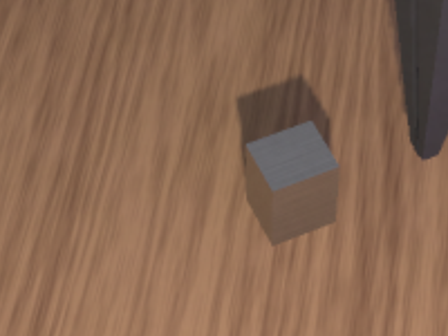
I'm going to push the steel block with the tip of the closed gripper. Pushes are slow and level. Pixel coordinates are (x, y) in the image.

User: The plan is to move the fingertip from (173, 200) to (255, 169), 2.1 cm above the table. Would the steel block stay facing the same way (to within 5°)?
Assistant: No.
